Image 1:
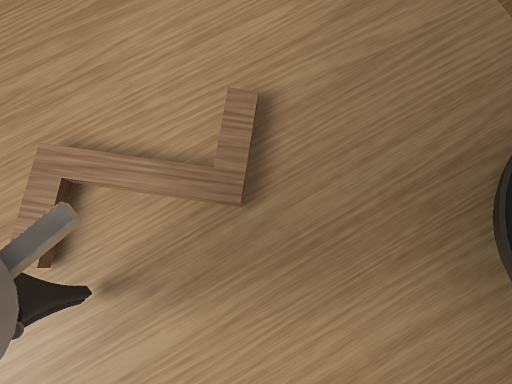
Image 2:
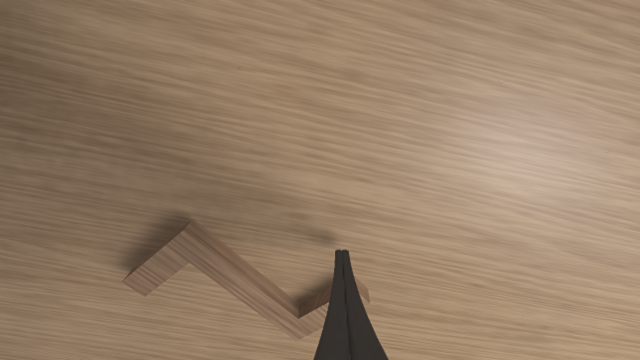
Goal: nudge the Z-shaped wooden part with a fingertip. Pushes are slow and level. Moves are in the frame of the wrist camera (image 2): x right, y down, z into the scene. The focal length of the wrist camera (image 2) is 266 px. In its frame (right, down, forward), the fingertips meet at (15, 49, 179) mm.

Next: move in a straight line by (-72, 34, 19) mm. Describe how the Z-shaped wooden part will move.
It slides along with almost no turn.
